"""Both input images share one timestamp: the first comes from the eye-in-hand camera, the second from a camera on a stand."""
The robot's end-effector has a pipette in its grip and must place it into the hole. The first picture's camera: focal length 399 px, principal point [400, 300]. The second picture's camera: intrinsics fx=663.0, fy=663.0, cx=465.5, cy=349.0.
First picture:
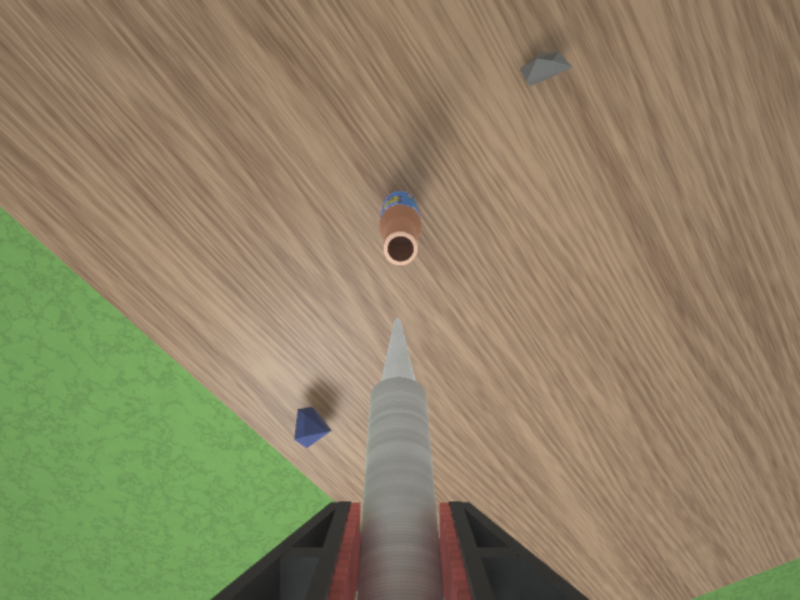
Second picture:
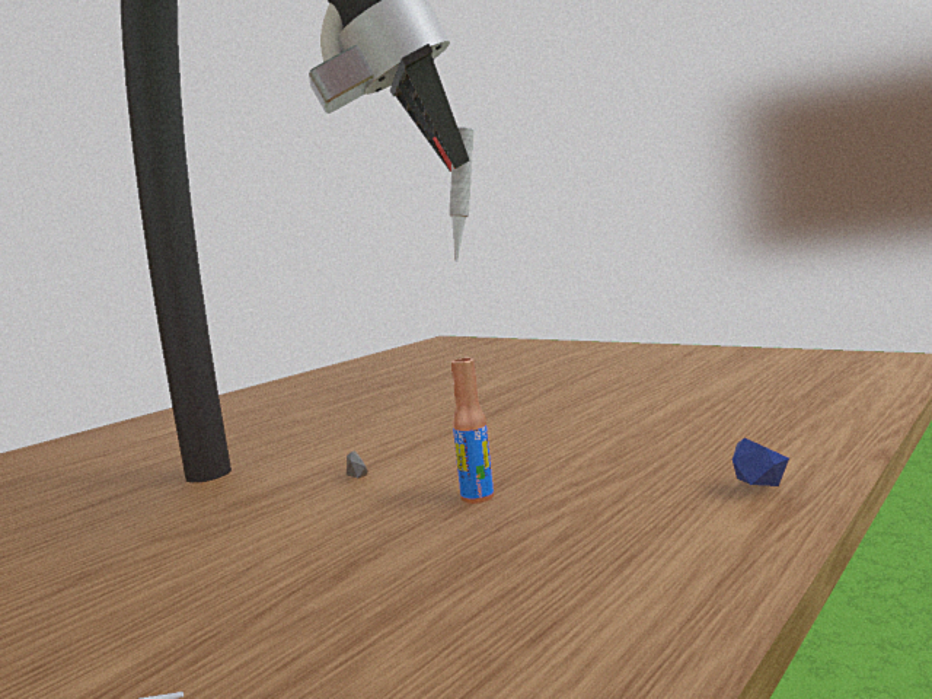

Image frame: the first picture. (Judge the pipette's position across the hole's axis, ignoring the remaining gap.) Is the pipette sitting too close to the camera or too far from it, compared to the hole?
Too far

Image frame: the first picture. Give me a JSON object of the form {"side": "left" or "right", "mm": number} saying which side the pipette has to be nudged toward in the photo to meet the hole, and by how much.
{"side": "right", "mm": 1.4}

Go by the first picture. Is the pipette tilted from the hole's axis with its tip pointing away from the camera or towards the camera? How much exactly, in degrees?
10° towards

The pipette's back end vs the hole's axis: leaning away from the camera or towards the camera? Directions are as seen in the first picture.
away
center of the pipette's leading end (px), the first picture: [397, 320]
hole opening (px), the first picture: [400, 249]
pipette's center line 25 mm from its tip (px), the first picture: [398, 373]
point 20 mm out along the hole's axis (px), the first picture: [400, 261]
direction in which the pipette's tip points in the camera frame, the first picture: [-0.01, -0.55, 0.84]
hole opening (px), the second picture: [462, 360]
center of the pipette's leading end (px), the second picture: [456, 262]
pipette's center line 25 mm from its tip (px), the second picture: [458, 227]
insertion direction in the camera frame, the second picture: [0.11, 0.98, 0.17]
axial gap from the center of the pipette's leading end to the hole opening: 7.42 cm
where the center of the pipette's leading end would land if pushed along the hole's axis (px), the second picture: [466, 359]
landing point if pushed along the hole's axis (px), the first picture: [397, 255]

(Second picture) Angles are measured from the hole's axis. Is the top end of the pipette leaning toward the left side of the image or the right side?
Right side

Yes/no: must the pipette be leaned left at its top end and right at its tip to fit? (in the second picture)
yes
